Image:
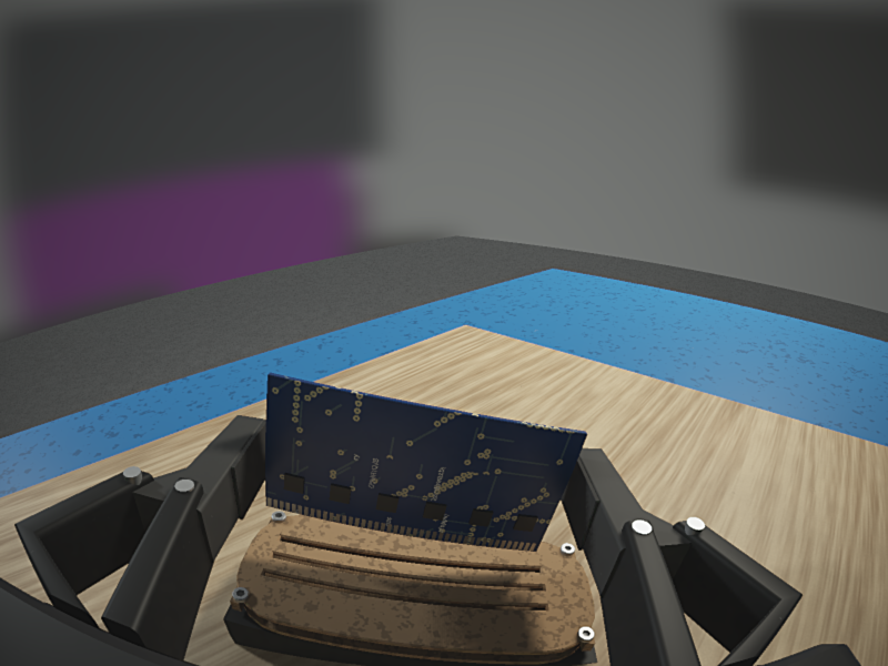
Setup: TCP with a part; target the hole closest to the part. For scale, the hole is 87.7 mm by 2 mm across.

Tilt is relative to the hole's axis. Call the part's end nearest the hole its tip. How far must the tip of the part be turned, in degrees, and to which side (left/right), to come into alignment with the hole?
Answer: 6 degrees, right
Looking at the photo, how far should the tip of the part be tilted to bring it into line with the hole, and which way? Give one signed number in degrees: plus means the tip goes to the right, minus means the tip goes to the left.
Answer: 6°
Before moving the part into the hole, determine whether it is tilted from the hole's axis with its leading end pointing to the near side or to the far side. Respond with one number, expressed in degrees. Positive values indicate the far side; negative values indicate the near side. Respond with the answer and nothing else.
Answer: -1
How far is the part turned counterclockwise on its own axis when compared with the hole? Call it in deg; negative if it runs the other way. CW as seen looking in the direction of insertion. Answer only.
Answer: 3
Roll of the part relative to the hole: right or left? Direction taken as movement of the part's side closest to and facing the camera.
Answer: right
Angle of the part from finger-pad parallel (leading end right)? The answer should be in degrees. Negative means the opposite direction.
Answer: -6
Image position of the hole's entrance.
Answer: [408, 559]
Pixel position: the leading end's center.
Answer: [402, 533]
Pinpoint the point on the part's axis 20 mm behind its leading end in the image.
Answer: [413, 486]
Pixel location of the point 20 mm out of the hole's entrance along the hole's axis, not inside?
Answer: [412, 516]
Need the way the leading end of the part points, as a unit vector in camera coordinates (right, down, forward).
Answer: [-0.20, 0.92, 0.33]
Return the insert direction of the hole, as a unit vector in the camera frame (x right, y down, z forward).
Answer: [-0.10, 0.93, 0.34]
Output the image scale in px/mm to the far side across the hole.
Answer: 2.2
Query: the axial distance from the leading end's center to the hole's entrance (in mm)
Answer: 11.5
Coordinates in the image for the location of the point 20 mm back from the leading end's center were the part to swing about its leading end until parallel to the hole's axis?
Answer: [405, 485]
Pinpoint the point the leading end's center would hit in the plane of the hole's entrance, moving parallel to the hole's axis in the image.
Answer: [400, 557]
